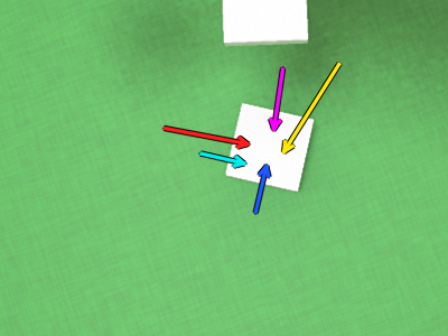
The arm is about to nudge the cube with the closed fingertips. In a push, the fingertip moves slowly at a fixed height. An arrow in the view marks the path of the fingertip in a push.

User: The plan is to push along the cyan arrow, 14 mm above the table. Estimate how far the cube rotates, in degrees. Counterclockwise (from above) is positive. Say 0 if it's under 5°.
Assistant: 15
